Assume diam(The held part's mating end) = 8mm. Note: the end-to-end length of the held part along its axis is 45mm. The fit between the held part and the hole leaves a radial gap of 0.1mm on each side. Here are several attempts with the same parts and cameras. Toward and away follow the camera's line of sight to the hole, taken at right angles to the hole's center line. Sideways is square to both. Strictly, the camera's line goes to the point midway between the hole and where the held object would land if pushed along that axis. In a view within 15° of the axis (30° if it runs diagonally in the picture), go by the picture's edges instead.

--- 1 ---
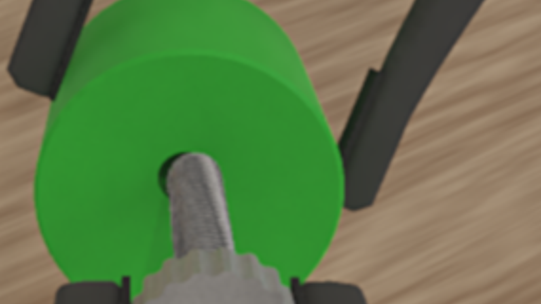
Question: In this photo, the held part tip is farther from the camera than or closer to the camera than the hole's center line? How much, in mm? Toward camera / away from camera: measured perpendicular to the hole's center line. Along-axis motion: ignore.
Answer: Closer, 0.2 mm
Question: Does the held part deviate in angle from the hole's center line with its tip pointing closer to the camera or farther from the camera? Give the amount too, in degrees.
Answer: Closer, 1°
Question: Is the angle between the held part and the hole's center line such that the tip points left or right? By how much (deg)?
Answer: Left, 1°
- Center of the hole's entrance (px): (185, 177)
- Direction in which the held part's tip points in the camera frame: [-0.02, -0.45, 0.89]

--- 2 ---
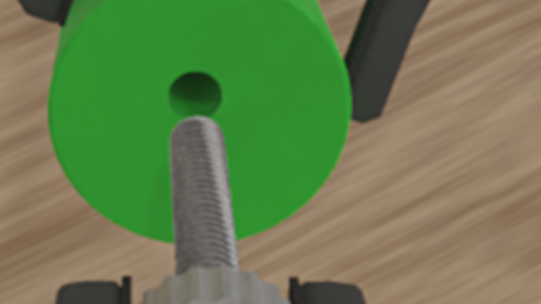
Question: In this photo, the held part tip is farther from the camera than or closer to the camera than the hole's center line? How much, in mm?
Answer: Farther, 2.6 mm
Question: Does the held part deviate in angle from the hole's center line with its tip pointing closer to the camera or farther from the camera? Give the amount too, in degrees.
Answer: Closer, 8°
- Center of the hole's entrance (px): (195, 96)
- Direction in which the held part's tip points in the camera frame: [-0.01, -0.61, 0.79]

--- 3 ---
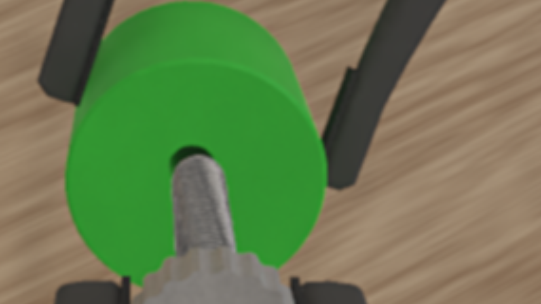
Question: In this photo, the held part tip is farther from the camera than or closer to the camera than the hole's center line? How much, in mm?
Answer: Closer, 10.3 mm
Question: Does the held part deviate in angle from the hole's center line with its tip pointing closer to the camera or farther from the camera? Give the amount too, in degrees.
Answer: 0°
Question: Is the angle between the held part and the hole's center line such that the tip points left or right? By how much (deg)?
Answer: 0°
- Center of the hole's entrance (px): (191, 166)
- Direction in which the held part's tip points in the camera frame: [-0.01, -0.44, 0.90]

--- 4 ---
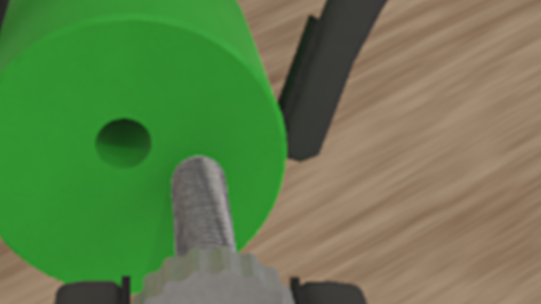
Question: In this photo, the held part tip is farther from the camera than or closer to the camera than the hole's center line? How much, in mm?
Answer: Farther, 7.2 mm
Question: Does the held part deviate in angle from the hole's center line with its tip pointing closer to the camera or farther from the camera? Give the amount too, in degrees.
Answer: Farther, 5°
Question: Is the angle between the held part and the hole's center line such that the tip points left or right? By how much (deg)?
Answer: Right, 2°
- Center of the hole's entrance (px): (123, 143)
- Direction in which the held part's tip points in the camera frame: [-0.01, -0.44, 0.90]

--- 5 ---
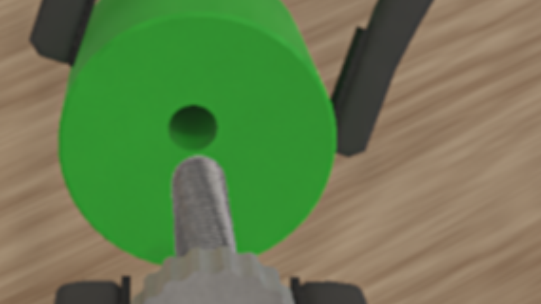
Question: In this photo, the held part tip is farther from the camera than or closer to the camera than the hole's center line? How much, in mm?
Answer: 0.0 mm
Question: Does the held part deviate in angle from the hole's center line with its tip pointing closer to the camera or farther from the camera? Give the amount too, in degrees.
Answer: 0°
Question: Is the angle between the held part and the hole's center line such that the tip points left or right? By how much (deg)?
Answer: 0°
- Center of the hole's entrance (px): (192, 128)
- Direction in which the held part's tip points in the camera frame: [-0.01, -0.44, 0.90]

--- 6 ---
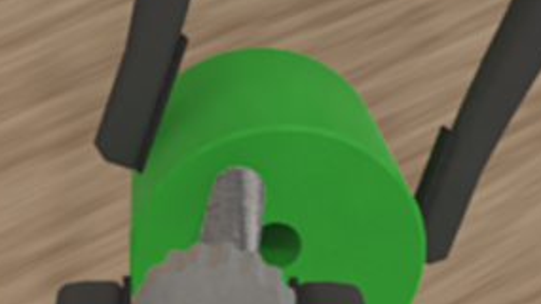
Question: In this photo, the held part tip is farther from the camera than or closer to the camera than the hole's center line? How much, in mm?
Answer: Closer, 11.0 mm
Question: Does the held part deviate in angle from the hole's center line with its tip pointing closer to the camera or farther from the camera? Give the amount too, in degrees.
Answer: Farther, 4°
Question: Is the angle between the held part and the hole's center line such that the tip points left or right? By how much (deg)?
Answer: Right, 7°
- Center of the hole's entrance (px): (275, 246)
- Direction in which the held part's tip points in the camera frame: [0.14, -0.39, 0.91]

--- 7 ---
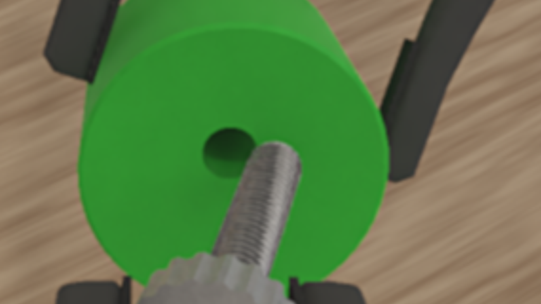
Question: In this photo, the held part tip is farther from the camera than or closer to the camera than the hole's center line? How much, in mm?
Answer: Farther, 2.8 mm
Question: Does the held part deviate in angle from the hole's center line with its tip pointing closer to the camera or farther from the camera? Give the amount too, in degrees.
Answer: Closer, 1°
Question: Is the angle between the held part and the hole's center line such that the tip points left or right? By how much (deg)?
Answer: Right, 17°
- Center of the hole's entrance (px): (229, 153)
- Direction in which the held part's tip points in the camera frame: [0.26, -0.50, 0.82]

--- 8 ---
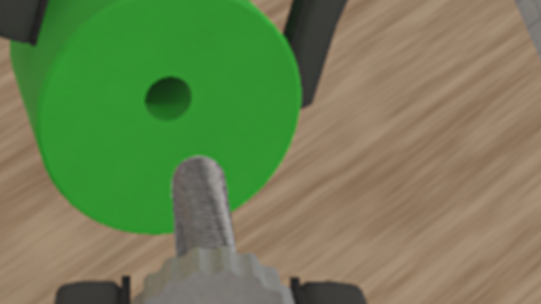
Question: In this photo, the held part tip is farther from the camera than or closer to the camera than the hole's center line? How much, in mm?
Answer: Farther, 0.2 mm
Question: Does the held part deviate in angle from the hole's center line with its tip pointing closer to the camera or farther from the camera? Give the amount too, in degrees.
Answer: Farther, 10°
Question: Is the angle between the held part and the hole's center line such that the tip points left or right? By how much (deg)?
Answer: Right, 10°
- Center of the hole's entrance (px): (168, 99)
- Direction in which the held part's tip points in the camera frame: [-0.01, -0.44, 0.90]
